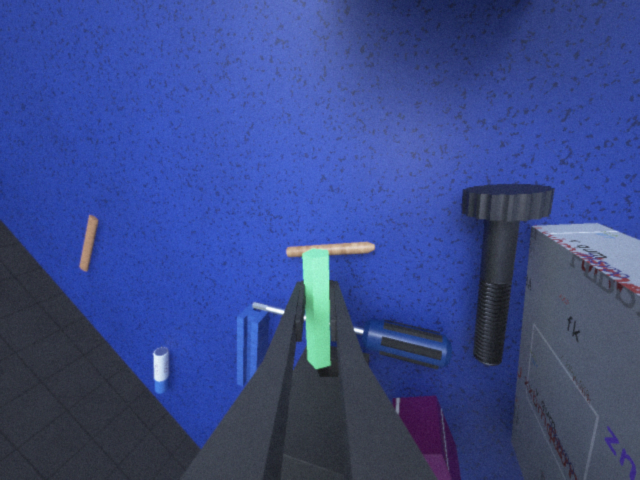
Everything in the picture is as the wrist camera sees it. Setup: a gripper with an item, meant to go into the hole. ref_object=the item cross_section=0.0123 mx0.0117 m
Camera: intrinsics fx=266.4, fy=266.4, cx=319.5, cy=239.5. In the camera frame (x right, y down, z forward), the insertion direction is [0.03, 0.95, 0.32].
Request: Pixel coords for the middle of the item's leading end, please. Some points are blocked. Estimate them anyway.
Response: (320,360)
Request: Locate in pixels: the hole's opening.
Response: (328,367)
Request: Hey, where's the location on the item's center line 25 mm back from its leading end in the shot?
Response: (318,319)
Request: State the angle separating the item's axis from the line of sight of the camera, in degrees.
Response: 47.3
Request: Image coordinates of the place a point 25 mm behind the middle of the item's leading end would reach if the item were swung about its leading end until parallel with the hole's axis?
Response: (318,319)
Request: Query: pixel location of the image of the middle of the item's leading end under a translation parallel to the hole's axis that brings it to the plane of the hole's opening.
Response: (320,371)
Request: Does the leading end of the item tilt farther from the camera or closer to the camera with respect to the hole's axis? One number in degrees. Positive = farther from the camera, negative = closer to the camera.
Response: 0.0
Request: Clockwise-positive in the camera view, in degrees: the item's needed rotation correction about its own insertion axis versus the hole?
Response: 17.7°
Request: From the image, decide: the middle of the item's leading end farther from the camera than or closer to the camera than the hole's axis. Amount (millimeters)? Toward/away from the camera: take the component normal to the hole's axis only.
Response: 3 mm closer
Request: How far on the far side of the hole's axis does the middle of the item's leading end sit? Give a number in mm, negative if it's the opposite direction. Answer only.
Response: -3
